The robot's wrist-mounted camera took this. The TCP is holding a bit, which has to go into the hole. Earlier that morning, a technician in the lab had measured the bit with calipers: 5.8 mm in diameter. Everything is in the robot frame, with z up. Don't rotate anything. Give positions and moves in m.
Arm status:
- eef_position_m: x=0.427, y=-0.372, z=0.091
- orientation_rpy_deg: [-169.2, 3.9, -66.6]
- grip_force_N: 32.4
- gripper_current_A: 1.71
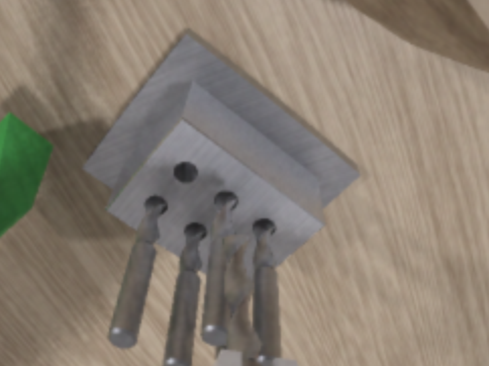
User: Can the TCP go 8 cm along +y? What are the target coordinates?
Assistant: x=0.427, y=-0.292, z=0.091
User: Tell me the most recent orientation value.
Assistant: [-169.2, 3.9, -66.6]
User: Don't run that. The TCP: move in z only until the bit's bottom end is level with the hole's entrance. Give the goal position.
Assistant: x=0.427, y=-0.372, z=0.066
